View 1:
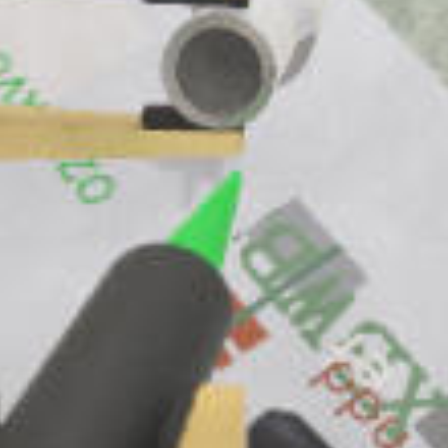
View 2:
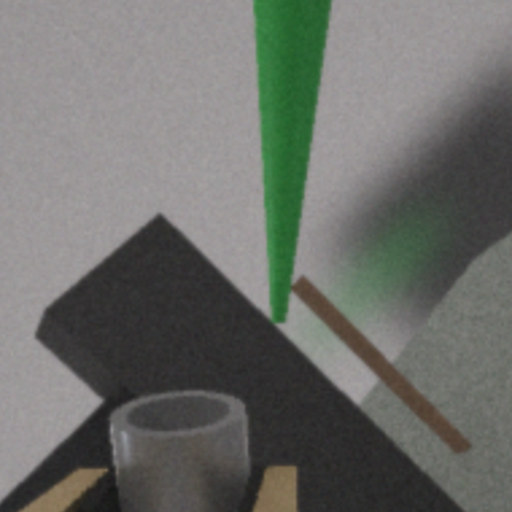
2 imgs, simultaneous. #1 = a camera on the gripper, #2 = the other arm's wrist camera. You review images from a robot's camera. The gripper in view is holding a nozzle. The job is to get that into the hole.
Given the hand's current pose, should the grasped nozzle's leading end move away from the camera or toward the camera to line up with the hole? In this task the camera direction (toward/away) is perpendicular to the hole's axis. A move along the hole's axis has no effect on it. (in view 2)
toward
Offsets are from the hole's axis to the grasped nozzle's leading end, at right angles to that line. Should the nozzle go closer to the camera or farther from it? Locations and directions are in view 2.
Closer
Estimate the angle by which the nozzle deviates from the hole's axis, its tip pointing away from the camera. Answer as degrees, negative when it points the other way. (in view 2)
4
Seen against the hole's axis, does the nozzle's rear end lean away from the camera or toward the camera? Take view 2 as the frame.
toward
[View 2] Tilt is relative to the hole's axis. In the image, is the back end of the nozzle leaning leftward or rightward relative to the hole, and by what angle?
Rightward, 5°
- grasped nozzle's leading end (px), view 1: (236, 177)
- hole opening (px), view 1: (218, 72)
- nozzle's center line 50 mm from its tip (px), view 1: (168, 302)
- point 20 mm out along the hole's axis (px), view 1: (202, 92)
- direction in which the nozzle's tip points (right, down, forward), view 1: [0.10, -0.41, 0.90]
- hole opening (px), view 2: (178, 412)
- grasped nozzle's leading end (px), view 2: (278, 321)
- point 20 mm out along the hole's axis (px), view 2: (165, 277)
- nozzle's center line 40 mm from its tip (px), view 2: (291, 24)
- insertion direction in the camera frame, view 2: [0.02, 0.94, 0.34]
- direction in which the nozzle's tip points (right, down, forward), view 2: [-0.07, 0.92, 0.39]
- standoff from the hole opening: 12.2 mm
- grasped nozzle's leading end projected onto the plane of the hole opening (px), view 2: (282, 398)
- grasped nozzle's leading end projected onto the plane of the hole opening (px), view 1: (244, 160)
